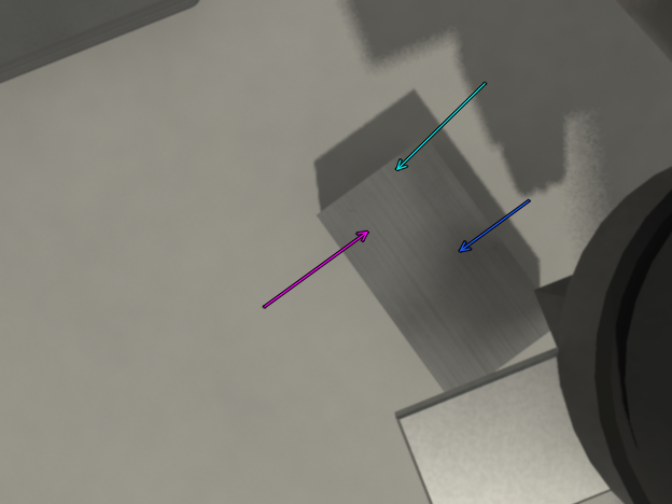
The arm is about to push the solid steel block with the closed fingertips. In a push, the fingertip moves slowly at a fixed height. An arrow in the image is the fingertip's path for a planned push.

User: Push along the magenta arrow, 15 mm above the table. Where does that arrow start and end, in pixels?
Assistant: From [264, 306] to [367, 232]

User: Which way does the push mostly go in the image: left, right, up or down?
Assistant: right

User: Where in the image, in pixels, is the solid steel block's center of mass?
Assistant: [434, 267]

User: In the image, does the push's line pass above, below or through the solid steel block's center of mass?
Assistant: Above it

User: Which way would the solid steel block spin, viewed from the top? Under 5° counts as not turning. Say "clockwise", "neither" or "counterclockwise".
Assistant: clockwise
